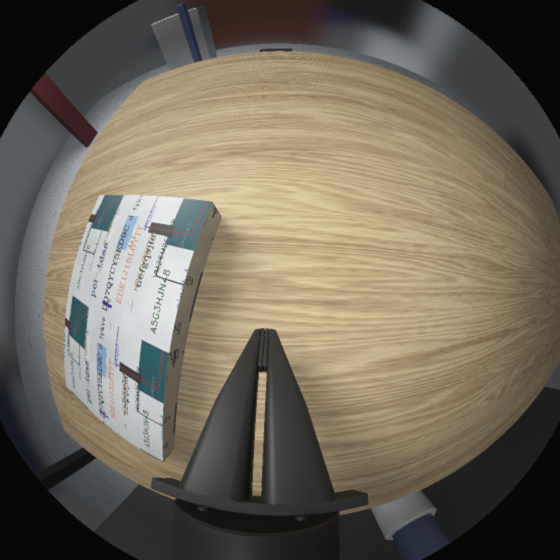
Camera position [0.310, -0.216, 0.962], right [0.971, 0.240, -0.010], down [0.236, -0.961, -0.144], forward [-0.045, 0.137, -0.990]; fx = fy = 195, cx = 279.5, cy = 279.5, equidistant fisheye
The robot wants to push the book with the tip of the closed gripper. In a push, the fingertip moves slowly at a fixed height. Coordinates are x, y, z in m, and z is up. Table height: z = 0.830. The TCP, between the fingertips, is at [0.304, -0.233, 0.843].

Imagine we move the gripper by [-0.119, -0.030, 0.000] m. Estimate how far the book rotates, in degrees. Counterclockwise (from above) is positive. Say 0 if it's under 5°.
0

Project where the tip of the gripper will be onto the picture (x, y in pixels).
[118, 319]

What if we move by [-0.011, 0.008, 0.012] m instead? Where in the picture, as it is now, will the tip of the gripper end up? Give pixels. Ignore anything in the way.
[248, 316]

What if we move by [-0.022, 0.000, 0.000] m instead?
[231, 322]

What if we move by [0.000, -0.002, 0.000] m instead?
[264, 335]
